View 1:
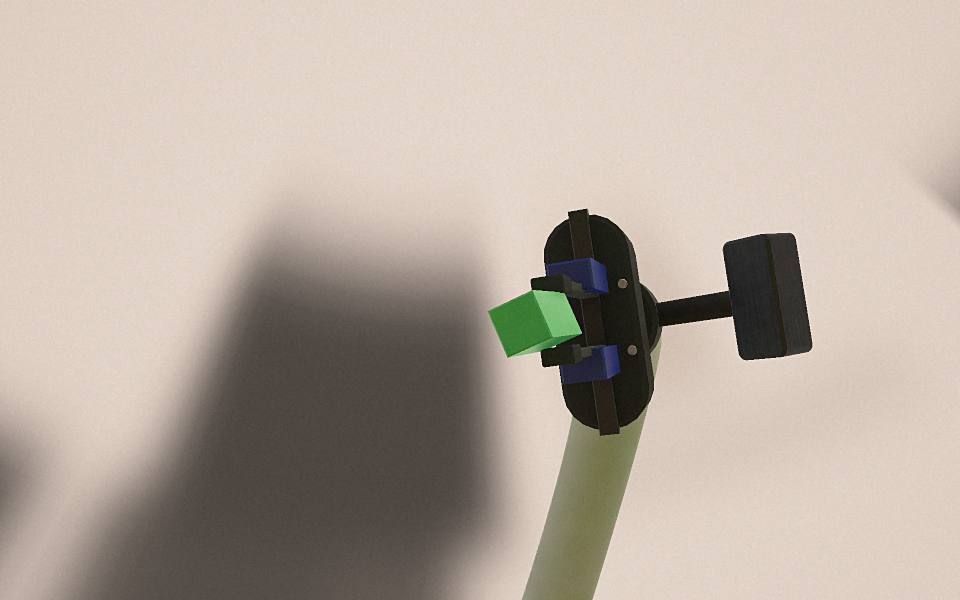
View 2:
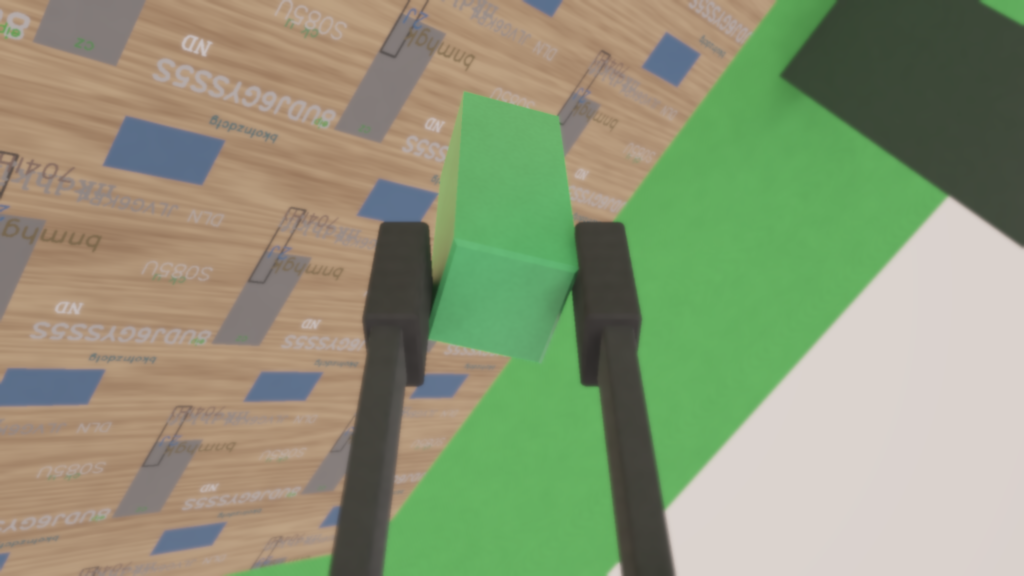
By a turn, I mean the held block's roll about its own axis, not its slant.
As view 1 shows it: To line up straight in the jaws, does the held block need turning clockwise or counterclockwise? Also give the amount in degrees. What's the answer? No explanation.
16° clockwise

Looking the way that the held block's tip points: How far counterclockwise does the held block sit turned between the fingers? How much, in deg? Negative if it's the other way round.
-16

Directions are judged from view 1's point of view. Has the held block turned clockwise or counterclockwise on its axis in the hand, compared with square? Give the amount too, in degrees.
16° counterclockwise
